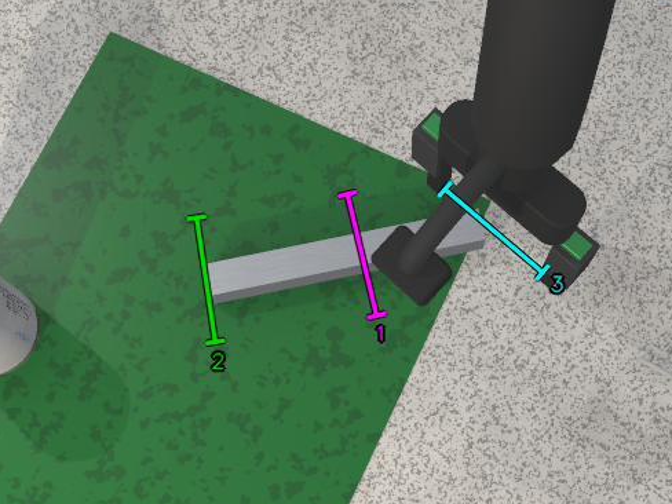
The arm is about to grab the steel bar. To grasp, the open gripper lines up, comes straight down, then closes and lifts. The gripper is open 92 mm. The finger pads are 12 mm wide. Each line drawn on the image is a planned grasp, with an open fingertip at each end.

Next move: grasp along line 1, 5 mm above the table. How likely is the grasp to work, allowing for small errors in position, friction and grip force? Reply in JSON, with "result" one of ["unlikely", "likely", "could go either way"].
{"result": "likely"}
